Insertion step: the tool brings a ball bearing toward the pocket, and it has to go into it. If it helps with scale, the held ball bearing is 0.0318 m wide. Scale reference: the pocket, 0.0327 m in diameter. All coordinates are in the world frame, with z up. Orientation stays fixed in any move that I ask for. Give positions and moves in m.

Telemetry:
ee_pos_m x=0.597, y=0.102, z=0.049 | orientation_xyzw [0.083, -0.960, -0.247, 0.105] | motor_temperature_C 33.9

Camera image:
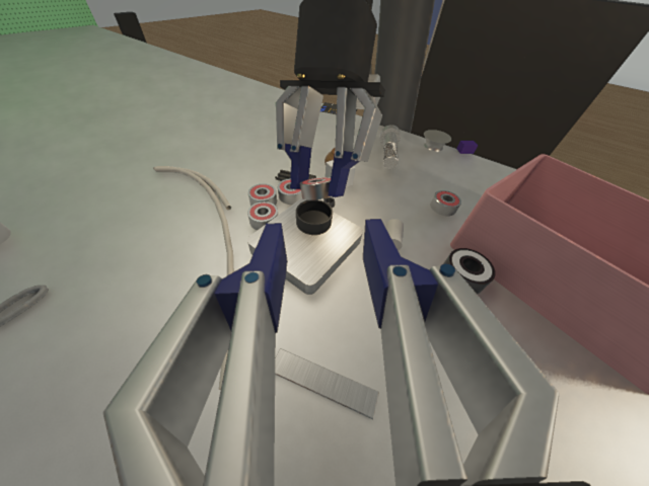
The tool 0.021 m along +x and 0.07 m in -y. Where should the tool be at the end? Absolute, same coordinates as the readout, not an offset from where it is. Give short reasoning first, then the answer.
Now at x=0.597, y=0.102, z=0.049
Move by x=0.021, y=-0.070, z=0.000
x: 0.597 + 0.021 = 0.618
y: 0.102 - 0.070 = 0.032
z: 0.049 + 0.000 = 0.049
Answer: x=0.618, y=0.032, z=0.049
